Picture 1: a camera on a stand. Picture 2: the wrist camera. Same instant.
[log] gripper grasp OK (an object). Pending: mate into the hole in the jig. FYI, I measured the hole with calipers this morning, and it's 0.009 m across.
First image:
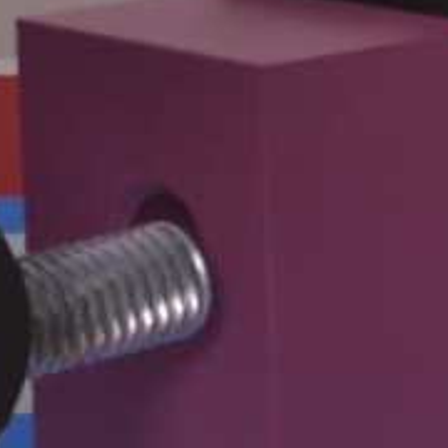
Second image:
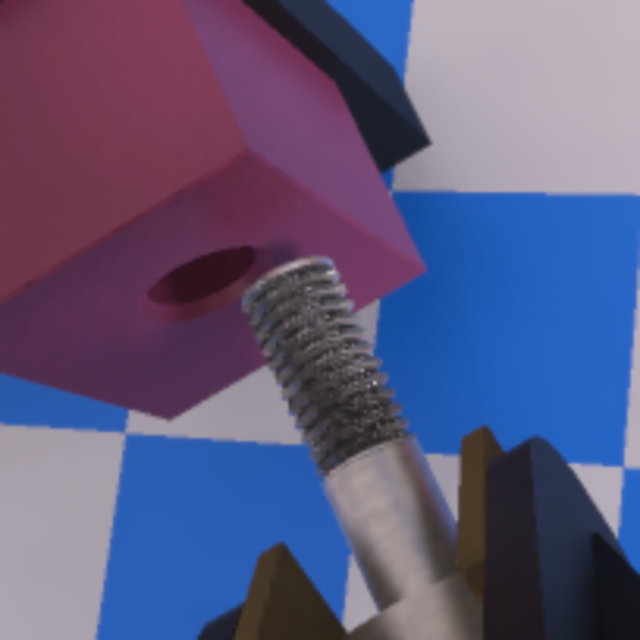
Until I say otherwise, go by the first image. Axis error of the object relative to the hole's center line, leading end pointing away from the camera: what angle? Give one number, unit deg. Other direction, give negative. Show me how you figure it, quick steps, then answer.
If it were straight, the object would be seen about 53° from end-on
It's seen about 55° from end-on
Its tail end leans 55 - 53 = 2° further from the camera, so its leading end points nearer to the camera
So: -2
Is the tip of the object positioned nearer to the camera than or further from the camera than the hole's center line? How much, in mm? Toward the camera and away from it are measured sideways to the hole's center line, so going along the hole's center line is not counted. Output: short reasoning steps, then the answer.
The first image: leading end at (176, 278), hole at (157, 259)
The second image: leading end at (286, 280), hole at (207, 285)
Let g be the gap along the axis, d the offset away from the first image's camera, and s the offset downward in the first image
s ≈ 1.5 mm
In the first image it looks -0.9 mm out along the axis: 0.8 g + 0.59 d = -0.9
In the second image it looks 5.6 mm across the axis (right is positive): -0.8 d + 0.6 s = 5.6
Solving: g = 3.2 mm, d = -5.9 mm
So: 5.9 mm nearer
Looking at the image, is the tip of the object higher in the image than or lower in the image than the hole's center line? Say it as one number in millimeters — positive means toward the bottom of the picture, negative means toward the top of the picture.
1.5
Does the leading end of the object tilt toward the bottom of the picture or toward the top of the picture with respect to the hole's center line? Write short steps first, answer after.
Leading end at (176, 278)
10 mm back along its center line: (55, 309)
If it were straight, that would be at (55, 303)
The difference has a component of 6.0 px toward the bottom of the picture
At about 15.53 px/mm, that's 6.0 / 15.53 = 0.4 mm
Its tail end leans asin(0.4 / 10) = 2° that way, so its leading end points toward the top of the picture
So: Up
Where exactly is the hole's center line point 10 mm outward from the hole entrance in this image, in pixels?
(41, 282)
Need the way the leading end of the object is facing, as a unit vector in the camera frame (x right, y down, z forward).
[0.87, -0.12, 0.49]
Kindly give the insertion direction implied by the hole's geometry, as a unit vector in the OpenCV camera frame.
[0.86, -0.08, 0.50]
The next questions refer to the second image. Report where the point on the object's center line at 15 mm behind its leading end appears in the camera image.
(366, 455)
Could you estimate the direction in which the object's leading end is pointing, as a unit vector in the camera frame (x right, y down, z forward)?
[-0.44, -0.85, 0.29]
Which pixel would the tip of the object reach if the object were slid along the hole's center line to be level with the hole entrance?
(270, 245)
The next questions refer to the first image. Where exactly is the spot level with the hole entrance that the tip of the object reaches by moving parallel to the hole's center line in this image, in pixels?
(213, 270)
